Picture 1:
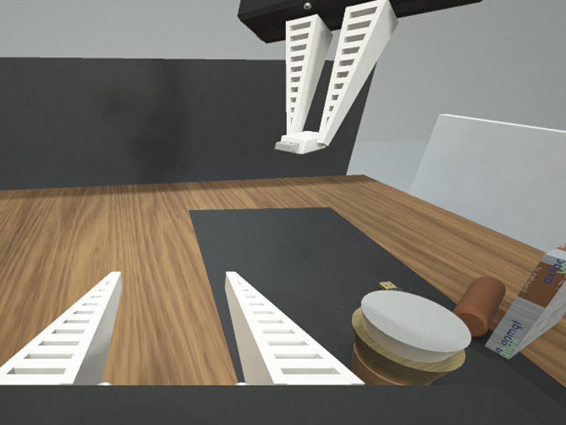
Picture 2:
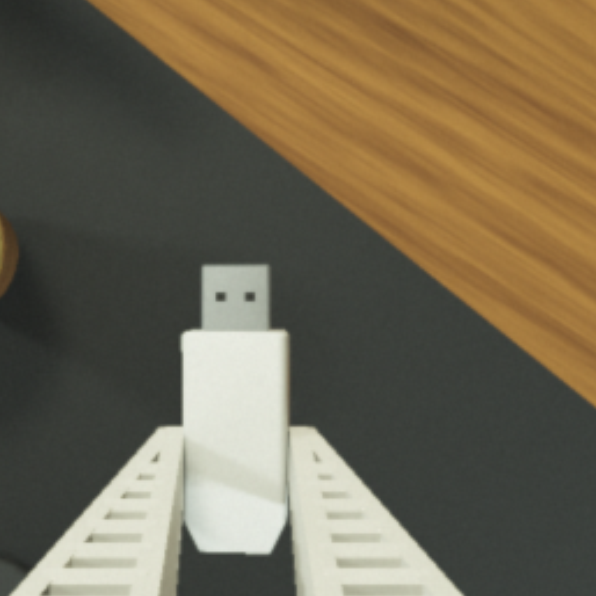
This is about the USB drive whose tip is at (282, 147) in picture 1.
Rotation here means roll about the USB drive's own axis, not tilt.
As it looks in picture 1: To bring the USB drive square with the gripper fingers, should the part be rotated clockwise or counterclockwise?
Counterclockwise
